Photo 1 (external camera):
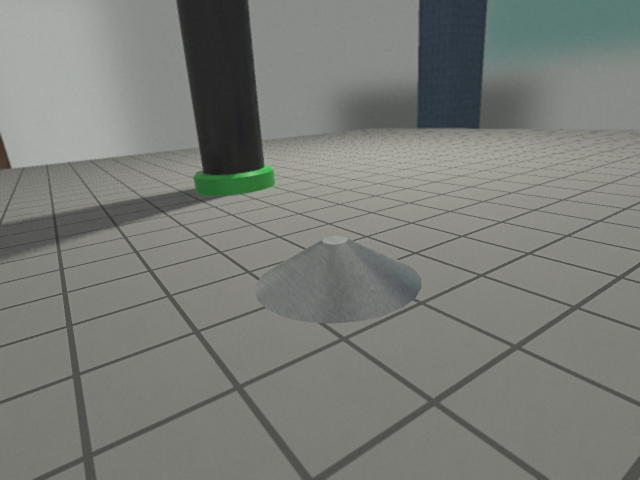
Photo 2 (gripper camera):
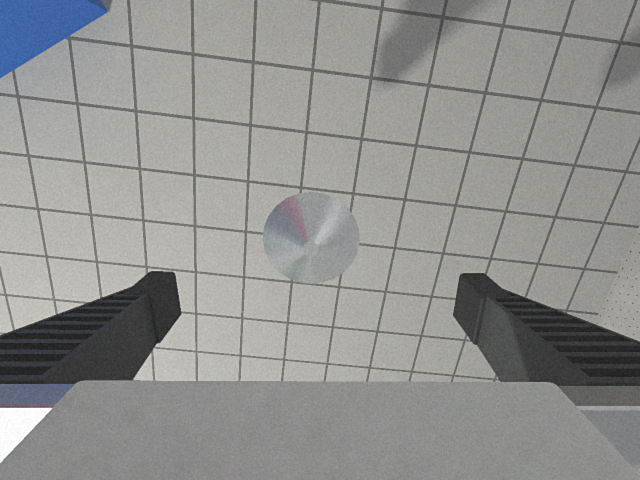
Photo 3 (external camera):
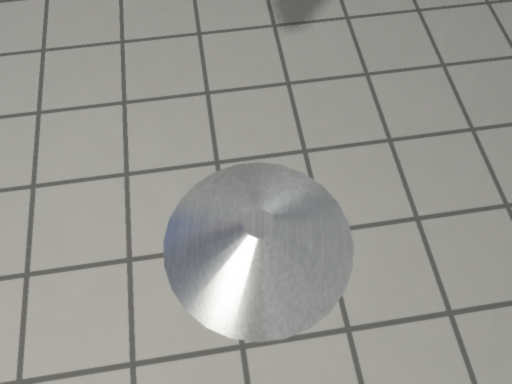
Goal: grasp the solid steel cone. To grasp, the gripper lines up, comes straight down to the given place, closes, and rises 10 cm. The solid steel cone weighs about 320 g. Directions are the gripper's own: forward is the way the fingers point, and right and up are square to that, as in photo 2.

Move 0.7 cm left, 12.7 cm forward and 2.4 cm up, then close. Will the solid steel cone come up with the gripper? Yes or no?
No

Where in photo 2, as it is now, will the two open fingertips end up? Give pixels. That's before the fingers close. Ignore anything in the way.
[236, 181] and [381, 182]

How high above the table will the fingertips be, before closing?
1.2 cm
